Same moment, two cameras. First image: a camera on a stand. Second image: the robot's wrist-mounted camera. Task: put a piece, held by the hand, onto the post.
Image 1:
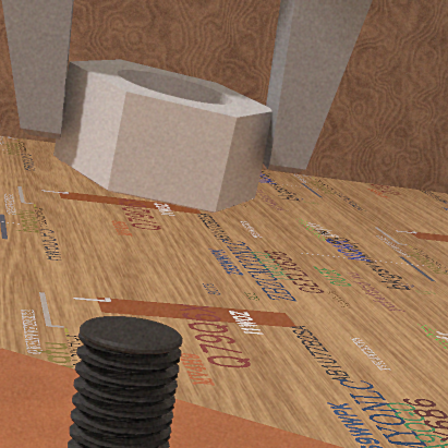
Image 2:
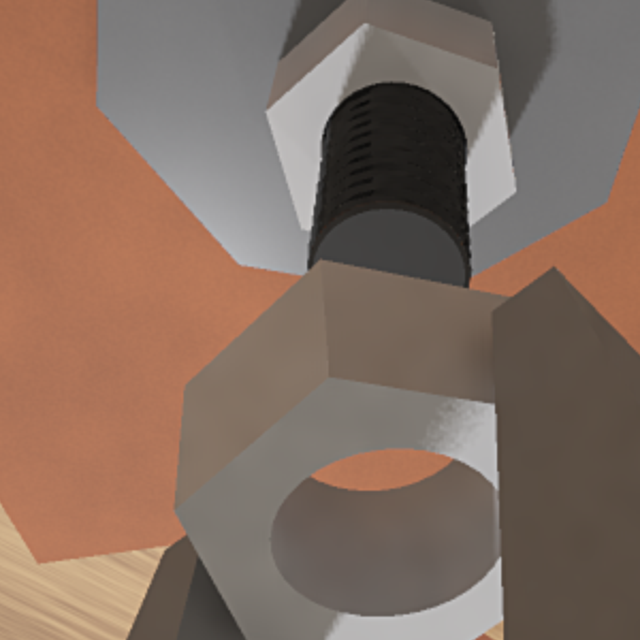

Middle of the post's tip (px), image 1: (132, 330)
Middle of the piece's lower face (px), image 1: (156, 178)
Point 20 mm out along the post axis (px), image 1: (144, 226)
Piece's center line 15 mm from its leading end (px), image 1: (173, 97)
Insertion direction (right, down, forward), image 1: [-0.17, 0.93, 0.31]
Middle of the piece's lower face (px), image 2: (376, 413)
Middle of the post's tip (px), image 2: (388, 277)
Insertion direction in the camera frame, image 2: [-0.01, -0.66, 0.75]
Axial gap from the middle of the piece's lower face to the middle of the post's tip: 28.6 mm
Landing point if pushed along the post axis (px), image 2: (384, 258)
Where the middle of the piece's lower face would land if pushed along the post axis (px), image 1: (138, 327)

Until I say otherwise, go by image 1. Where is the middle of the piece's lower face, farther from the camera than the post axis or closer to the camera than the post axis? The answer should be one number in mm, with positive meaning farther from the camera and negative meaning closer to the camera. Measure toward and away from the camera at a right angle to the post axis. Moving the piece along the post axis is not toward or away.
2.3

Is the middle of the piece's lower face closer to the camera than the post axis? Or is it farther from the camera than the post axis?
Farther

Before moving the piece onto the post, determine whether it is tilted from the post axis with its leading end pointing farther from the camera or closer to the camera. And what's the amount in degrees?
Farther, 4°

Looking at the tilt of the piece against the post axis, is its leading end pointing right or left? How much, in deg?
Left, 5°

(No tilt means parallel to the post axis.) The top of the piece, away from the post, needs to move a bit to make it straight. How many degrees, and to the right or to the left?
5° to the left

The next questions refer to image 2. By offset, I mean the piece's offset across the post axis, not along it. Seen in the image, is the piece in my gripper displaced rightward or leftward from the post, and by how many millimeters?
Leftward, 0.7 mm

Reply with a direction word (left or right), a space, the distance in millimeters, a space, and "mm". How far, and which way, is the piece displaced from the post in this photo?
left 0.7 mm
